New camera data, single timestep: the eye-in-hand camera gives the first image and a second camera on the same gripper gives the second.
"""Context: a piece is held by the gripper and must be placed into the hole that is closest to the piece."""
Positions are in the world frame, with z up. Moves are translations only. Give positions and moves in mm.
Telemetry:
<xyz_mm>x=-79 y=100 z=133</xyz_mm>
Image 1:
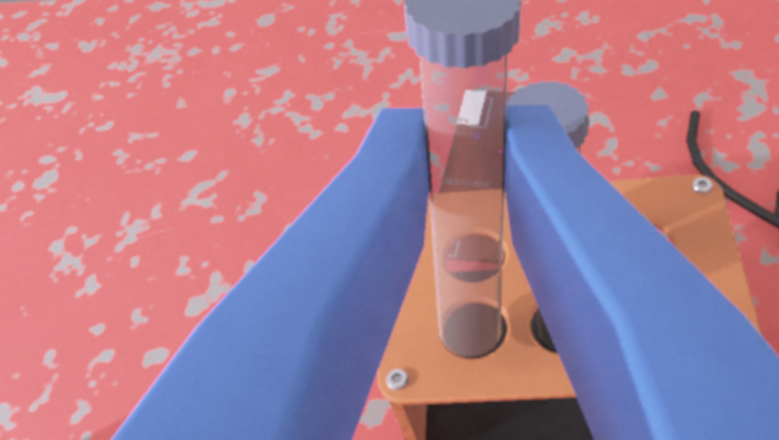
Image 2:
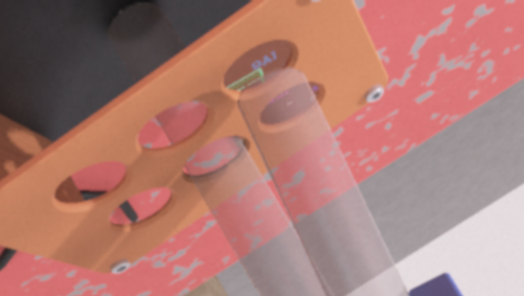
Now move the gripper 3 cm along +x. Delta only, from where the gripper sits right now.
x=30 y=0 z=0

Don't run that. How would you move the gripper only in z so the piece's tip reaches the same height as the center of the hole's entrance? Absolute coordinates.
x=-79 y=100 z=126
